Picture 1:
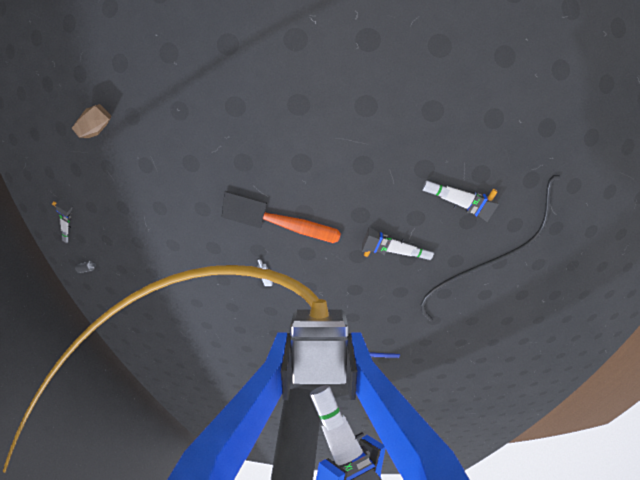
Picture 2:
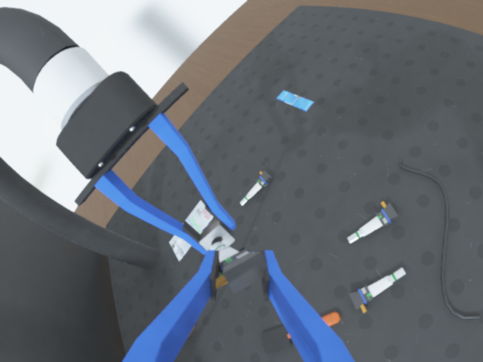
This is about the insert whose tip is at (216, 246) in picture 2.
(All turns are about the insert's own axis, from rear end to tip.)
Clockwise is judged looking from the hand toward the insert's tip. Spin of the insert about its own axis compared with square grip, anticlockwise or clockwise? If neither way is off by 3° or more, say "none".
anticlockwise
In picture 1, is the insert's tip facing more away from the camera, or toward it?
toward
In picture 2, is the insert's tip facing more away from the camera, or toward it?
away
